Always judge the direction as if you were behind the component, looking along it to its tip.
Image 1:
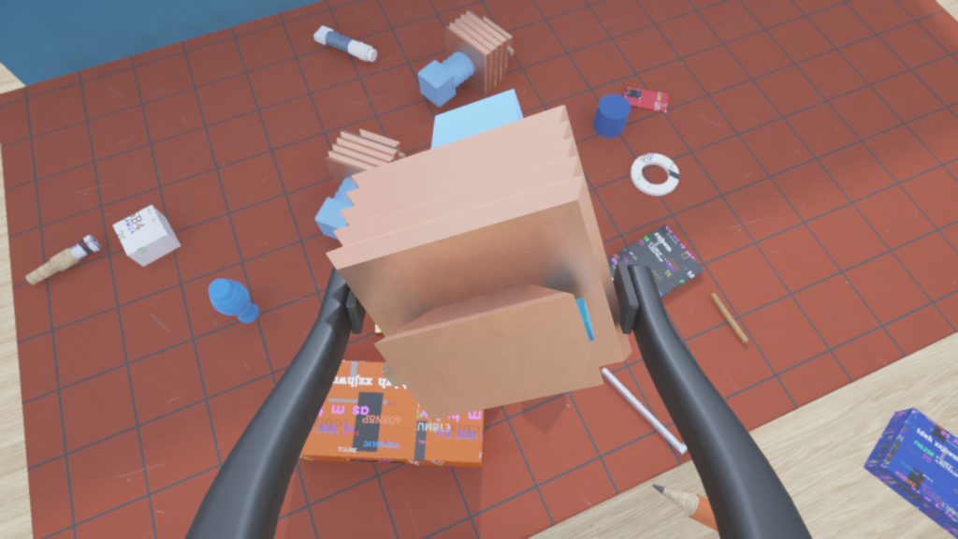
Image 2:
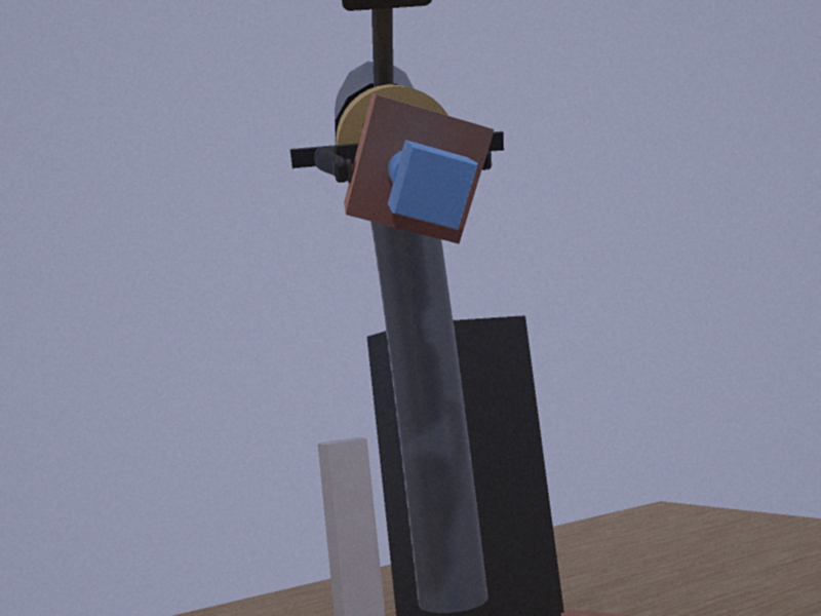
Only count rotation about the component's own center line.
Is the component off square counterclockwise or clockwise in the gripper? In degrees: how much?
counterclockwise, 20.0 degrees

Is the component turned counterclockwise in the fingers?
yes
